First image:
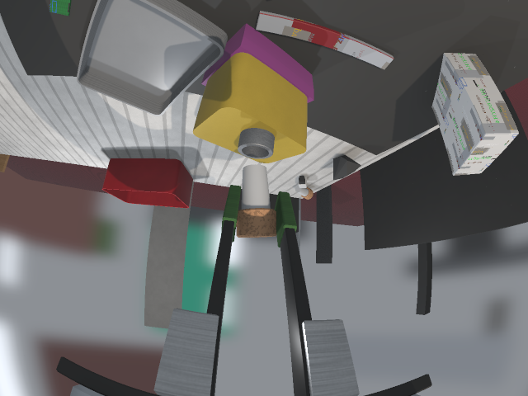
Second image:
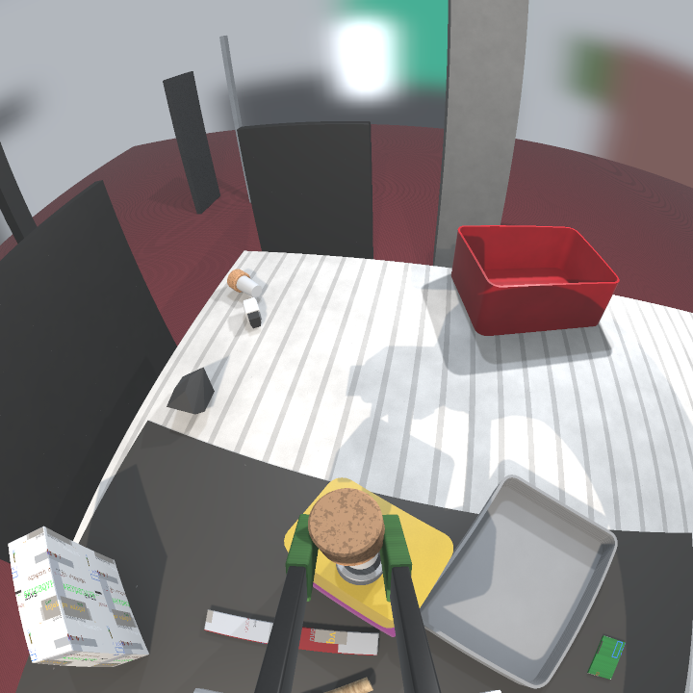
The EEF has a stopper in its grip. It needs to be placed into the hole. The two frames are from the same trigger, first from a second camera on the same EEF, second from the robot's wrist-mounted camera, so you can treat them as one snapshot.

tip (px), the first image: (254, 168)
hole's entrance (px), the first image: (255, 152)
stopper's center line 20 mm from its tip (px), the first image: (255, 196)
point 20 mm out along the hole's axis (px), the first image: (251, 178)
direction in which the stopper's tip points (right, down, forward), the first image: [-0.04, -0.98, 0.21]
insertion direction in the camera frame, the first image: [0.11, -0.97, 0.22]
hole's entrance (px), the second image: (361, 556)
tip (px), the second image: (360, 552)
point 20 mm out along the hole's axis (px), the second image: (362, 545)
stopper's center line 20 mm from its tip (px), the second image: (354, 541)
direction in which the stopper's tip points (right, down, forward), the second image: [0.15, 0.71, 0.69]
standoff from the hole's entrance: 13 mm
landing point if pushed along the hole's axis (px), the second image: (359, 559)
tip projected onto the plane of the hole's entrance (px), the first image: (256, 151)
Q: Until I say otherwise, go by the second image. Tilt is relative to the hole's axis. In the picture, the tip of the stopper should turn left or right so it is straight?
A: left
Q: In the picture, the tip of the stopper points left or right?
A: right
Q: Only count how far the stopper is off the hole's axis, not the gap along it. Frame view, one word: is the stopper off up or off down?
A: down
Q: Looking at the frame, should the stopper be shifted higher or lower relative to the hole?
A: Higher
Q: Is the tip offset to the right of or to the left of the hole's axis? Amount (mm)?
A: left, 1 mm
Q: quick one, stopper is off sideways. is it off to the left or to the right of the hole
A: to the left
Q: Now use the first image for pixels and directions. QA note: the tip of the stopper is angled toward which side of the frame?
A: Left
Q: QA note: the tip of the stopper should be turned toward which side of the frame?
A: Right
